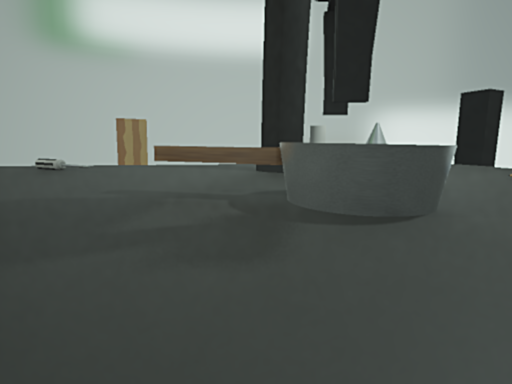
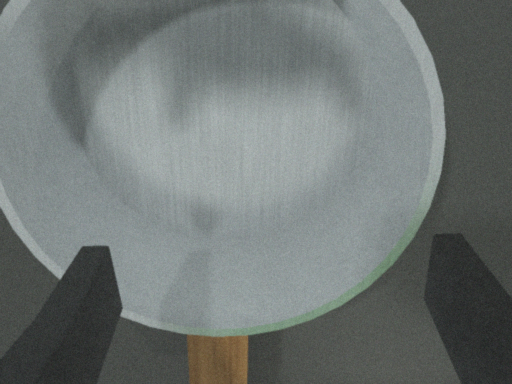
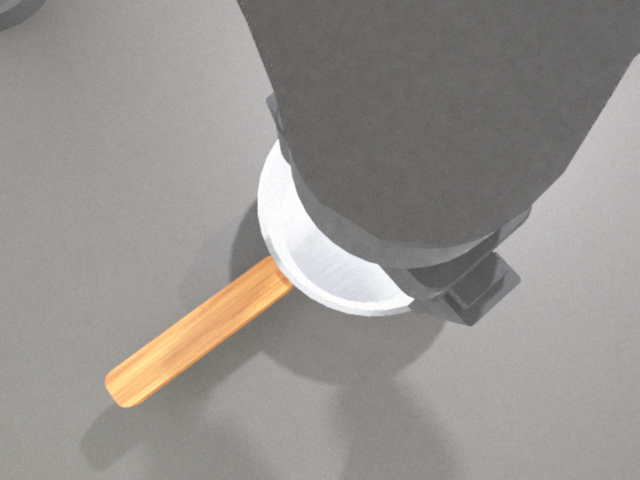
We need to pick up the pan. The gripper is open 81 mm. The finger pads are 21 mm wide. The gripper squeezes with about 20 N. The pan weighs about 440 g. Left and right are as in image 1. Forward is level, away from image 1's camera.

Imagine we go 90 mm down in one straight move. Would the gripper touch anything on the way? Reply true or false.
true
